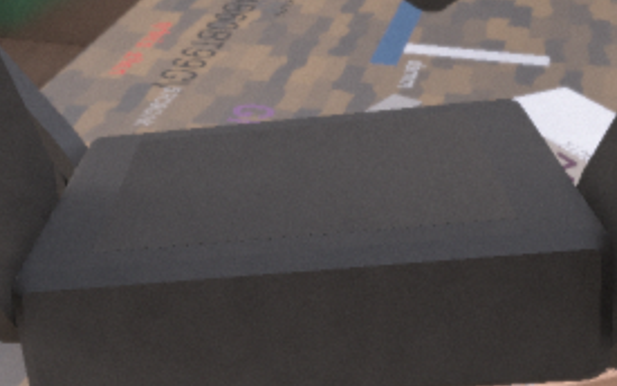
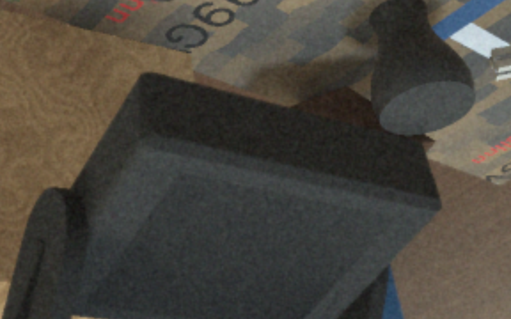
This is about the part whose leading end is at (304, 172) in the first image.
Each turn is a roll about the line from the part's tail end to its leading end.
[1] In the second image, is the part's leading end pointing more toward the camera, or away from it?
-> toward
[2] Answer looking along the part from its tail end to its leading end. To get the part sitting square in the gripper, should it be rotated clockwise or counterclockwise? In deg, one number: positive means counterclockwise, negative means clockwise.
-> -7
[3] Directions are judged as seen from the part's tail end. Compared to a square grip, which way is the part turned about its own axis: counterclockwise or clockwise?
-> counterclockwise
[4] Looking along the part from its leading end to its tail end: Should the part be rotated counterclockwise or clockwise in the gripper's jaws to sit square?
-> counterclockwise
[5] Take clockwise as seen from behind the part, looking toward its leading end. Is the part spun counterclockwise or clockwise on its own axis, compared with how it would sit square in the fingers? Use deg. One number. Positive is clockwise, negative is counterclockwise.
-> -7
